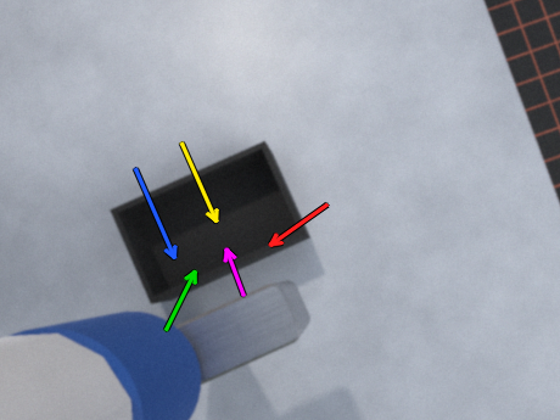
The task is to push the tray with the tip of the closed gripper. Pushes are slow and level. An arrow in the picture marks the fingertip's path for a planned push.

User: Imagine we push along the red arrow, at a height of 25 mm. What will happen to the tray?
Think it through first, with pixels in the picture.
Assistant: The push goes from (326, 205) to (271, 244).
In the picture, it goes mostly left.
The center of mass is at (217, 225). Projected to the push's height, it's at (213, 223).
The push's line passes below the center of mass.
Pushing left, below the center of mass, turns it clockwise.
Answer: It slides, and turns clockwise by about 15° (seen from above).
